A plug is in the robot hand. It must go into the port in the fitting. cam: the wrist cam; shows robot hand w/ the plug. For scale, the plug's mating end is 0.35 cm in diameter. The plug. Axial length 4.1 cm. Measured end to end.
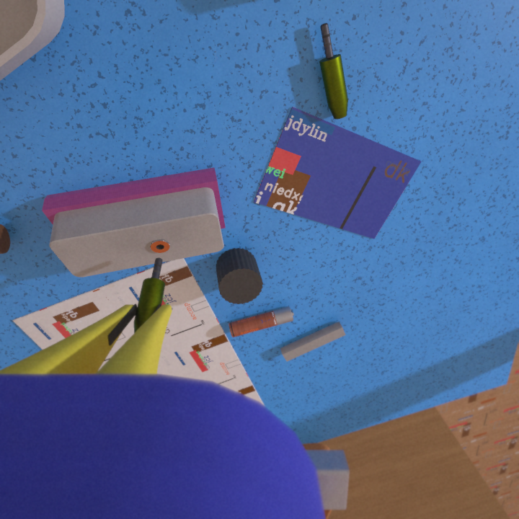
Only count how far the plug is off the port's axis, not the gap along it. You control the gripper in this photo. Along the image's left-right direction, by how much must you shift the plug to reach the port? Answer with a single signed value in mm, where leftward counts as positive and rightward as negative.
-0.8 mm
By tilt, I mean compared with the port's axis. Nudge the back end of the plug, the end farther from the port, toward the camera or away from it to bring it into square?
Toward the camera
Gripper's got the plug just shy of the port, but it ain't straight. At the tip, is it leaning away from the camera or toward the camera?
Toward
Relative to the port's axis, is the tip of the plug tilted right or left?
right
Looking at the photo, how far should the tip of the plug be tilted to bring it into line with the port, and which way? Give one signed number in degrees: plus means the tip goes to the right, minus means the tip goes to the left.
-12°
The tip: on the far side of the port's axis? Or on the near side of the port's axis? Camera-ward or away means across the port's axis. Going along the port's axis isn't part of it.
near side
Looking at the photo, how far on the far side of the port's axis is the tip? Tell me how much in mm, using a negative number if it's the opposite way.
-2.2
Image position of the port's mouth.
x=160, y=247
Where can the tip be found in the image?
x=159, y=259
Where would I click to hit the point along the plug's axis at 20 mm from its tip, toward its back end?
x=151, y=294
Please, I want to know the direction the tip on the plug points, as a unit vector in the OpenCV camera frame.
[0.00, -0.81, 0.59]
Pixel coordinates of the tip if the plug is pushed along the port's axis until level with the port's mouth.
x=158, y=244
